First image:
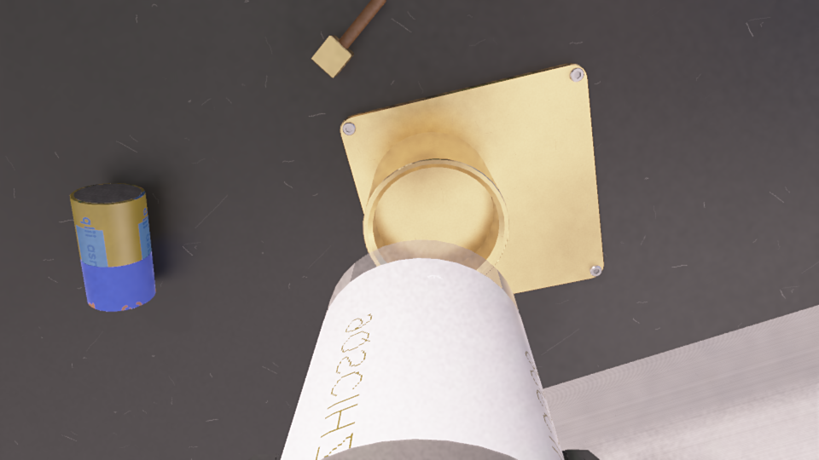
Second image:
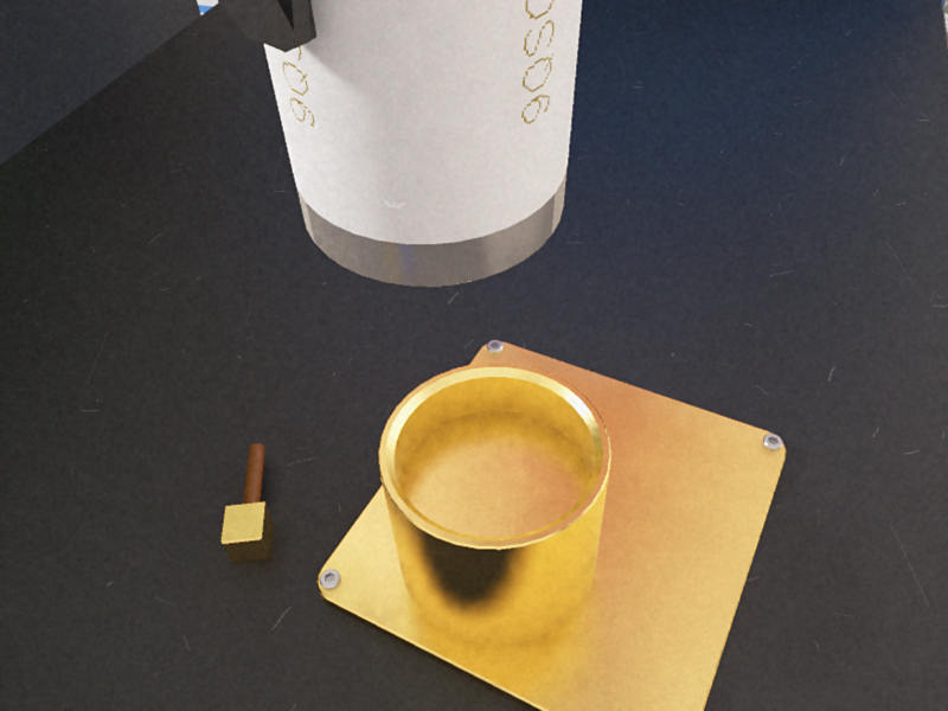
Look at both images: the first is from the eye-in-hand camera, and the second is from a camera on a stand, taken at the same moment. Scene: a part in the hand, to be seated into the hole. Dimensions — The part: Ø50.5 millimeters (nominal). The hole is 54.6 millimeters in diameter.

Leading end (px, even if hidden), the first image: (422, 319)
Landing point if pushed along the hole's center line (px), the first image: (418, 215)
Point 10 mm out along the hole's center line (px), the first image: (437, 239)

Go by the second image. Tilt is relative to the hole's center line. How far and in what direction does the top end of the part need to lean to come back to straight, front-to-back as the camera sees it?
3° away from the camera

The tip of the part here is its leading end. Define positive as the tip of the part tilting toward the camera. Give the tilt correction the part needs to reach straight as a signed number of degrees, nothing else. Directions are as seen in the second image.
3

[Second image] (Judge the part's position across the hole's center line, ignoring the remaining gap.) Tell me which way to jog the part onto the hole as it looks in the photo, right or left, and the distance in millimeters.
Right, 10.1 millimeters

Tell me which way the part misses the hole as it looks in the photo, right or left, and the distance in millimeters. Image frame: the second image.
Left, 10.1 millimeters
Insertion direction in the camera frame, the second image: [0.05, 0.69, 0.73]

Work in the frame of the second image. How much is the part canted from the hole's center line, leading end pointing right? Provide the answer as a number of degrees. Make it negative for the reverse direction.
-1
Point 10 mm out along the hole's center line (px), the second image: (492, 422)
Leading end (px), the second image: (433, 205)

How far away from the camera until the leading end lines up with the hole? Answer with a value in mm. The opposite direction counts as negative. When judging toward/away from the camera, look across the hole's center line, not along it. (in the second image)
0.5
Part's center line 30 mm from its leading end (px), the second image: (424, 60)
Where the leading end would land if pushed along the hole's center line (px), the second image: (456, 449)
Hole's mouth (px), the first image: (436, 230)
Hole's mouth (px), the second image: (493, 445)
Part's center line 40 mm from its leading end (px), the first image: (422, 441)
